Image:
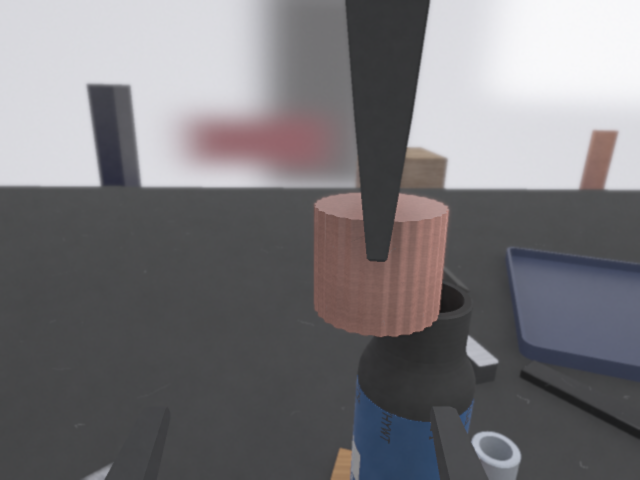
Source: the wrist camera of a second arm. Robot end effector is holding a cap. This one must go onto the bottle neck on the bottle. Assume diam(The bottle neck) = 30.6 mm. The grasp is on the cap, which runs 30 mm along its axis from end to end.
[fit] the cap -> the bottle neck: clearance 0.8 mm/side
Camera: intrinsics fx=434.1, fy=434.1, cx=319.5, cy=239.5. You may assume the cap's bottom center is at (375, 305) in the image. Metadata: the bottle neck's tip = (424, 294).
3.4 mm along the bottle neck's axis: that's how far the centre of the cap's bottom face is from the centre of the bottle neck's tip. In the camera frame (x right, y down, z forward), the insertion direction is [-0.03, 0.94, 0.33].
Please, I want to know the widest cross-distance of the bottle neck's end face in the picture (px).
92
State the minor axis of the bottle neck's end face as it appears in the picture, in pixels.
38
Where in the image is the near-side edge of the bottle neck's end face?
(425, 315)
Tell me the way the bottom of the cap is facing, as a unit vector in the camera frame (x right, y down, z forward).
[-0.01, 0.95, 0.30]
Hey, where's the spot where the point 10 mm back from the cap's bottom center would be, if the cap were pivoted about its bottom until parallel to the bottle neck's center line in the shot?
(377, 274)
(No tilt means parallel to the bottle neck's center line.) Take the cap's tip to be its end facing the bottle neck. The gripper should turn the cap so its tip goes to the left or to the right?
So the tip goes to the left.
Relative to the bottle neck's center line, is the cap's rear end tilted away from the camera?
yes
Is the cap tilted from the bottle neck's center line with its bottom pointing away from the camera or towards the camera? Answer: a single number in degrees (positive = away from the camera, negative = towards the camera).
-2
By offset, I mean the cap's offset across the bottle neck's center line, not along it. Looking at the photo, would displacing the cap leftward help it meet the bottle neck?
No
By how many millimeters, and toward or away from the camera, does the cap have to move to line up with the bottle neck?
18.7 mm away from the camera.
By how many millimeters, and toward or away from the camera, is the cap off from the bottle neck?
18.7 mm toward the camera.
